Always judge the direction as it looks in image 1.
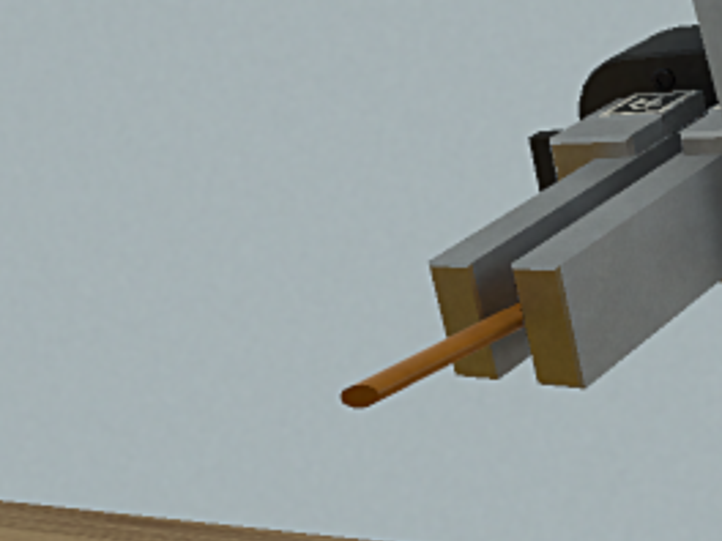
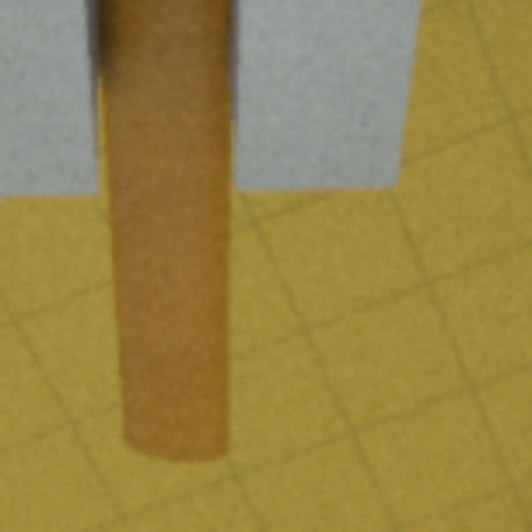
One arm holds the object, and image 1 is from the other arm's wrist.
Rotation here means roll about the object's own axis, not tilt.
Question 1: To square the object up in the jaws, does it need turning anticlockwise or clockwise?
clockwise
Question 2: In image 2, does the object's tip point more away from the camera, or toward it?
away
